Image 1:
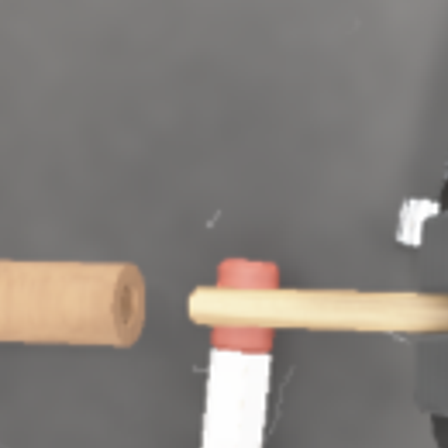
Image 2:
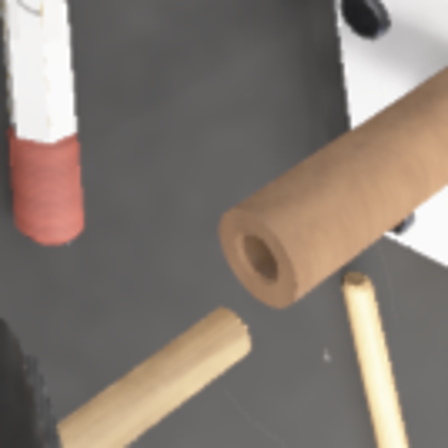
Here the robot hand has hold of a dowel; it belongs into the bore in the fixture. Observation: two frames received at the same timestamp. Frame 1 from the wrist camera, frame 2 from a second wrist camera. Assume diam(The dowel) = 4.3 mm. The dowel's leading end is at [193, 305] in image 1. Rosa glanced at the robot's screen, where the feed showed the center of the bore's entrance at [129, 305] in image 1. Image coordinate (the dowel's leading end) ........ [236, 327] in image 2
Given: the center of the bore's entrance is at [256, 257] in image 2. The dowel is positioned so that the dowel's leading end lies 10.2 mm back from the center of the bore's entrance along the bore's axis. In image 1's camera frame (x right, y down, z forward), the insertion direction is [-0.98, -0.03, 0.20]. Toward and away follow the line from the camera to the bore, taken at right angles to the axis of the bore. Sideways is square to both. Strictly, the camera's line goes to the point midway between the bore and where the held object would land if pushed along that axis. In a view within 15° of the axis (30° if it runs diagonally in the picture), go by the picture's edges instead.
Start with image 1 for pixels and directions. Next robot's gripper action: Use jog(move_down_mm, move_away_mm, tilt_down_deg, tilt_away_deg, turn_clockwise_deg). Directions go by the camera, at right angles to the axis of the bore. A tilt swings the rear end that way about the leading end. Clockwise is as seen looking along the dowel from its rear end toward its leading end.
jog(0.2, 5.1, 0, 0, 0)
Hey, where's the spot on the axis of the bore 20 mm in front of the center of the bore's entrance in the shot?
[285, 310]
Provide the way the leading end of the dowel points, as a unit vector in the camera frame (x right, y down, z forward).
[-0.98, -0.03, 0.20]
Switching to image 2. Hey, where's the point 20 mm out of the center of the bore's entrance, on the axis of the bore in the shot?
[133, 344]
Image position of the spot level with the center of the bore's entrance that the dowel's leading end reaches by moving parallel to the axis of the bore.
[297, 282]
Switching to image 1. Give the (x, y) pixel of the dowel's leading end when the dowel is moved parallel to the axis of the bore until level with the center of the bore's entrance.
[112, 303]
